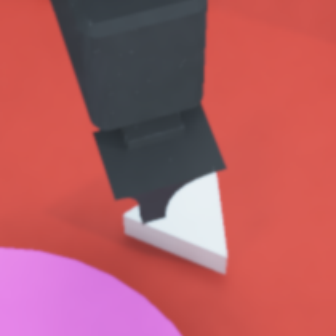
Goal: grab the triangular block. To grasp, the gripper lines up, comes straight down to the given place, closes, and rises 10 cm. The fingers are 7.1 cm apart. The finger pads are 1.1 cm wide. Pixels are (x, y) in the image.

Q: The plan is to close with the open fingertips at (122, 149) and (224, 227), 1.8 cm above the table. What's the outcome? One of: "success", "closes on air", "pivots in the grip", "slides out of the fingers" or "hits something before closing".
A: hits something before closing
